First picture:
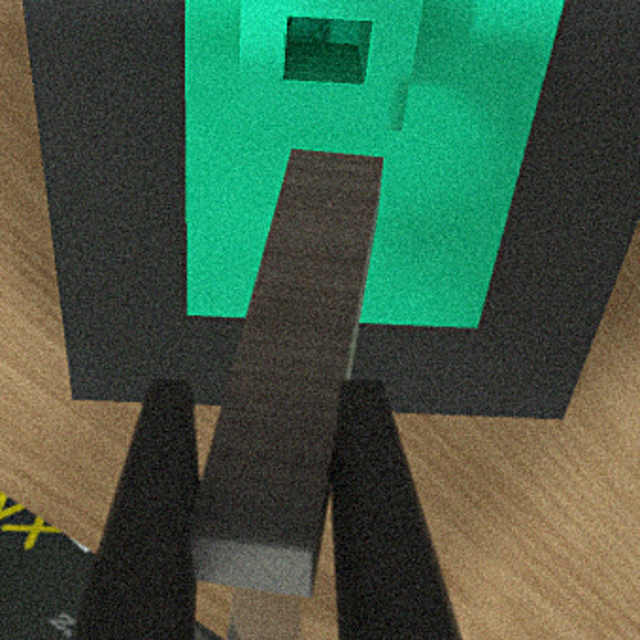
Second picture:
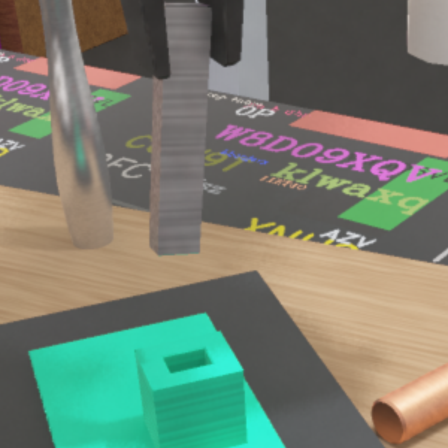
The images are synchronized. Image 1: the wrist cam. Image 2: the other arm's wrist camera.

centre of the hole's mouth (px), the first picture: (327, 52)
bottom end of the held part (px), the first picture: (336, 180)
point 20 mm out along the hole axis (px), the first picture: (334, 118)
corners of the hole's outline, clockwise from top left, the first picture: (287, 17), (373, 22), (364, 85), (283, 81)
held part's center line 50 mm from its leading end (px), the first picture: (260, 527)
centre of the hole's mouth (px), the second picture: (187, 359)
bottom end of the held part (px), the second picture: (174, 250)
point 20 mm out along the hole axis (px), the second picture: (180, 291)
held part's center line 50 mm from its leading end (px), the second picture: (182, 25)
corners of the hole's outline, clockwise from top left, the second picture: (162, 356), (204, 347), (213, 363), (170, 372)
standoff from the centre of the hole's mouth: 30 mm
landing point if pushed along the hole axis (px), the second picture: (184, 354)
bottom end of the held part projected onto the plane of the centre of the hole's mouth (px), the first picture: (324, 74)

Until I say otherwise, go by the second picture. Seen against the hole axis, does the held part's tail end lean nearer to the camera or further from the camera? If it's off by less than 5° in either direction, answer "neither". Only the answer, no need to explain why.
further

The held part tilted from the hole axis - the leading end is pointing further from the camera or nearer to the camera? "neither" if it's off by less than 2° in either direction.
nearer

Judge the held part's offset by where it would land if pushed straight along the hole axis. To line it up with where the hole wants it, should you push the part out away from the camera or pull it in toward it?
Pull in

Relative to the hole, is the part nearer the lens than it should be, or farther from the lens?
Farther

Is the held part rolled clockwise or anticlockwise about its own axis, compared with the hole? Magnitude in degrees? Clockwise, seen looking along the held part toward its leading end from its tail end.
anticlockwise, 3°

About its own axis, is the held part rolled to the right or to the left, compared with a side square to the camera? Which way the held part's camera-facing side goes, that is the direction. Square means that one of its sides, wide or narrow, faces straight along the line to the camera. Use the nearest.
right

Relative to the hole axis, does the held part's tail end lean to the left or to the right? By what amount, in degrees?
right, 8°

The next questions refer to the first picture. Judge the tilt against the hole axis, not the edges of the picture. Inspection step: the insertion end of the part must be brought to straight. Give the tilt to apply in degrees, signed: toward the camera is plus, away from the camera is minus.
-6°

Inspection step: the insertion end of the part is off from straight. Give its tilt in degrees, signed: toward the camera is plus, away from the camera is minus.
6°

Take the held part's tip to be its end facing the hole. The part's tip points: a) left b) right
b

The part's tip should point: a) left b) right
a

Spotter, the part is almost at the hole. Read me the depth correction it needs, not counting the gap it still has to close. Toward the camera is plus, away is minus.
+3 mm
